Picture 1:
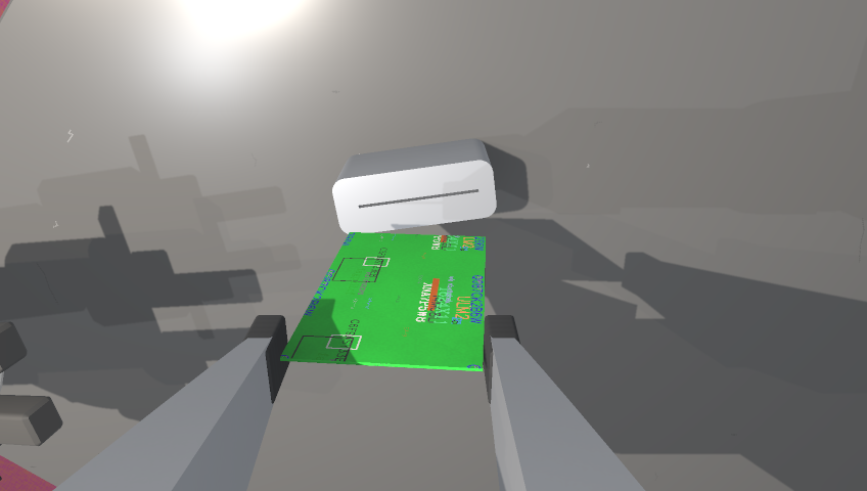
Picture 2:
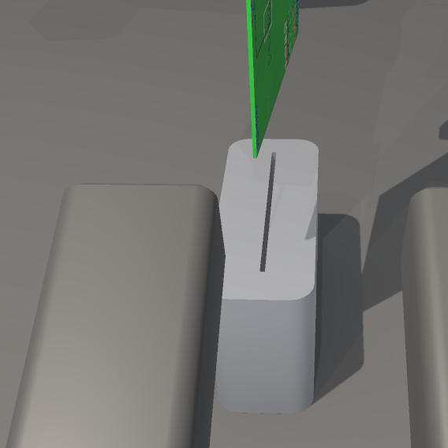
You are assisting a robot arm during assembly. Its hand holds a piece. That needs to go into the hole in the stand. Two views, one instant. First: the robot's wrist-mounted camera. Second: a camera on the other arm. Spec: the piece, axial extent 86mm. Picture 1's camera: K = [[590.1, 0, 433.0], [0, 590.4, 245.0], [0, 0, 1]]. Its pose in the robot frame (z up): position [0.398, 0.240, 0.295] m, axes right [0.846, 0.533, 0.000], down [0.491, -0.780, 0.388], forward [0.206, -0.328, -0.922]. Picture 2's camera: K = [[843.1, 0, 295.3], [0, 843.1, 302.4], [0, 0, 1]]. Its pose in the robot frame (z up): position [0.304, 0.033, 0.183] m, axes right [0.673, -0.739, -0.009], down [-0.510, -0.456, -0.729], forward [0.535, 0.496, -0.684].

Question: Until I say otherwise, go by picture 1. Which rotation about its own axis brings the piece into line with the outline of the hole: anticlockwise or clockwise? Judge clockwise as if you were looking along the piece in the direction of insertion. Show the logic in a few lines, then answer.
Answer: Across its tip, its midline runs from (353, 233) to (482, 237)
Matched to the hole, that would run from (354, 241) to (481, 228)
So it's rolled about 8° clockwise
Answer: anticlockwise
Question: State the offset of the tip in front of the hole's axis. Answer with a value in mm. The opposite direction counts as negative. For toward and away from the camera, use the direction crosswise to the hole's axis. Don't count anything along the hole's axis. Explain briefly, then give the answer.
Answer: Picture 1: tip at (417, 235), hole at (418, 198)
Picture 2: tip at (277, 90), hole at (268, 206)
Let g be the gap along the axis, d the offset away from picture 1's camera, and s the offset to the right in picture 1
s ≈ 0.6 mm
In picture 1 it looks 14.3 mm out along the axis: 0.31 g + 0.95 d = 14.3
In picture 2 it looks 28.4 mm out along the axis: 0.8 g - 0.18 d + 0.57 s = 28.4
Solving: g = 35.8 mm, d = 3.4 mm
Answer: -3.4
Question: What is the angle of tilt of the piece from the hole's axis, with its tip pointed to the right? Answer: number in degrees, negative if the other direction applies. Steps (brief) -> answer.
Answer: Tip at (417, 235)
50 mm back along its center line: (399, 297)
If it were straight, that would be at (413, 294)
The difference has a component of 13.6 px to the left
At about 3.16 px/mm, that's 13.6 / 3.16 = 4.3 mm
Its rear end leans asin(4.3 / 50) = 5° that way, so its tip points to the right
Answer: 5
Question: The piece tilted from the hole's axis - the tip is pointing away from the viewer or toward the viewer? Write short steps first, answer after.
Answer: If it were straight, the piece would be seen about 22° from end-on
It's seen about 24° from end-on
Its rear end leans 24 - 22 = 2° away from the viewer, so its tip points toward the viewer
Answer: toward
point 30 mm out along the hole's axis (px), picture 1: (416, 222)
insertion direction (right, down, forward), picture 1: [0.00, -0.39, 0.92]
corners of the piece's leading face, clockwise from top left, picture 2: (294, 35), (297, 35), (258, 155), (254, 154)
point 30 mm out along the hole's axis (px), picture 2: (265, 110)
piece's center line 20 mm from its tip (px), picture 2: (276, 15)
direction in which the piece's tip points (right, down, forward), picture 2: [0.00, 0.66, 0.75]
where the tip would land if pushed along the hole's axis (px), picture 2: (280, 207)
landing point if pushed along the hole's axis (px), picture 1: (419, 205)
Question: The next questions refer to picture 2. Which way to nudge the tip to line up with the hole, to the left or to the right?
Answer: left
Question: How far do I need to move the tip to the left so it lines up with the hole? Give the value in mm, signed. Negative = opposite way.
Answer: 3.3
